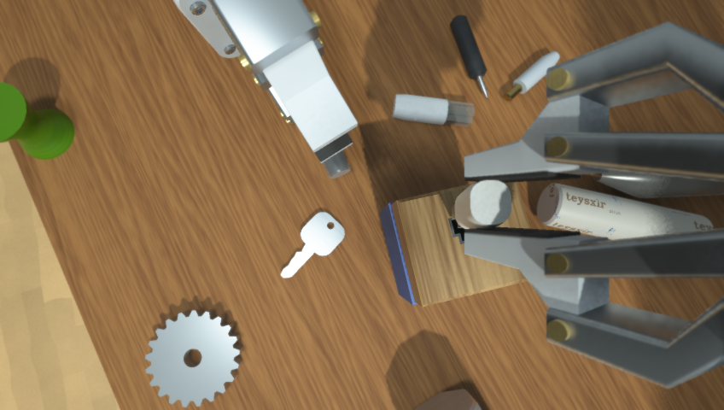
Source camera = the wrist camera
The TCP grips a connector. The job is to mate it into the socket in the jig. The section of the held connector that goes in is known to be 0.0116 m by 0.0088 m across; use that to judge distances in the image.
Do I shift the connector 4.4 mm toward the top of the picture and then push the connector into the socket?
Not yet. That move goes the wrong way. Swing the connector's tail end 11 deg further from the camera, pivoting on its leading end. Turn it 13 deg anticlockwise, as seen from its tail end. Move the connector 4.4 mm toward the bottom of the picture. Then push it straight in.
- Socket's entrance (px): [466, 224]
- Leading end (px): [465, 213]
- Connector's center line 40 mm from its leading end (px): [487, 203]
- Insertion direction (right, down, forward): [-0.05, 0.13, 0.99]
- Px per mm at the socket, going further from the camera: 2.4
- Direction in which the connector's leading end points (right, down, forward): [0.13, 0.09, 0.99]
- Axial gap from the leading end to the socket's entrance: 2.1 mm
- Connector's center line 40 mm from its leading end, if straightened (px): [512, 197]
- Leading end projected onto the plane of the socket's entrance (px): [463, 213]
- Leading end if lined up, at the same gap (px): [468, 223]
